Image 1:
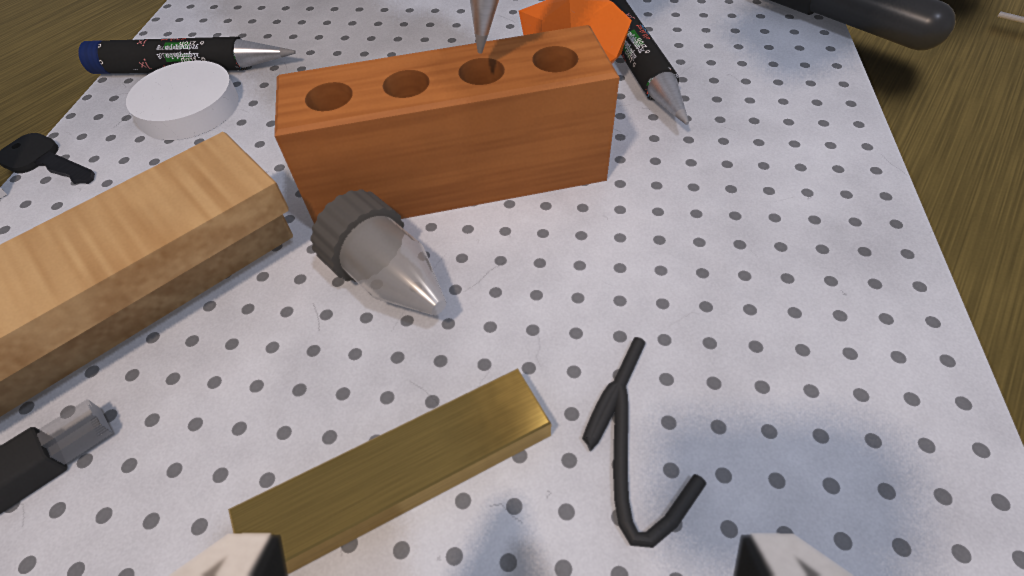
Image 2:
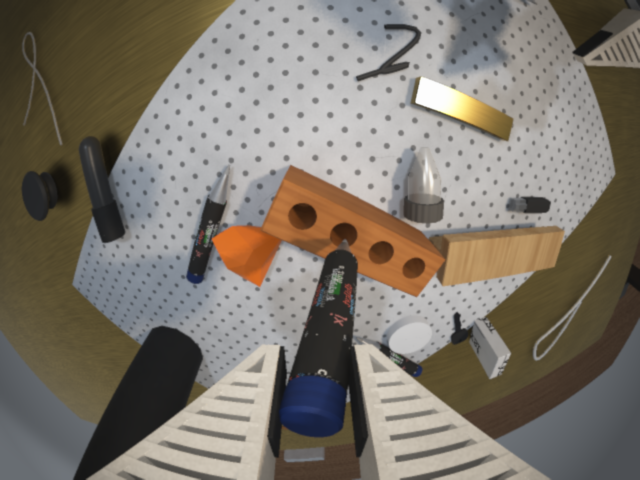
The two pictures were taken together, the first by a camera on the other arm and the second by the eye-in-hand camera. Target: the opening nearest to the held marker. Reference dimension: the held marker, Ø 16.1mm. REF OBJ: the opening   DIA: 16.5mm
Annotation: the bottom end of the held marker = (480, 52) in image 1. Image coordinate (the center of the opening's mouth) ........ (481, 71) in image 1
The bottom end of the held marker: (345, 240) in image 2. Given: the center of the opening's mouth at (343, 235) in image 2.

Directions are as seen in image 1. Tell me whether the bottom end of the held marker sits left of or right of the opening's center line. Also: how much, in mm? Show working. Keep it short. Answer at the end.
Leading end at (480, 52), opening at (481, 71)
Gap along the axis ≈ 7.3 mm
Pushed straight in, it lands at (481, 71)
Its miss has a component of 0.2 px right
Scale that way ≈ 2.81 px/mm
Offset = 0.2 / 2.81 = 0.1 mm
Answer: right, 0.1 mm
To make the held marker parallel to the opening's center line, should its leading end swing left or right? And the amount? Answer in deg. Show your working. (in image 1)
Leading end at (480, 52)
10 mm back along its center line: (482, 23)
If it were straight, that would be at (477, 25)
The difference has a component of 4.7 px right
At about 3.01 px/mm, that's 4.7 / 3.01 = 1.6 mm
Its back end leans asin(1.6 / 10) = 9° that way, so its leading end points left
Answer: right, 9°
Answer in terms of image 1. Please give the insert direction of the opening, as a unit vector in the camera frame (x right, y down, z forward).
[0.05, 0.60, 0.80]
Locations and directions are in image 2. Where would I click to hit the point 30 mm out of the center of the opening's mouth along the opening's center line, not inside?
(349, 260)
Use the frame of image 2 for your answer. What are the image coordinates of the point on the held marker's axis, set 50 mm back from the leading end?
(336, 290)
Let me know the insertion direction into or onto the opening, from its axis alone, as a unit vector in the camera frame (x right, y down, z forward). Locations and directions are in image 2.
[-0.01, -0.42, 0.91]
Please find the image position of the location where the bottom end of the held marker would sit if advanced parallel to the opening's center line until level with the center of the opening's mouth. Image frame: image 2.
(343, 235)
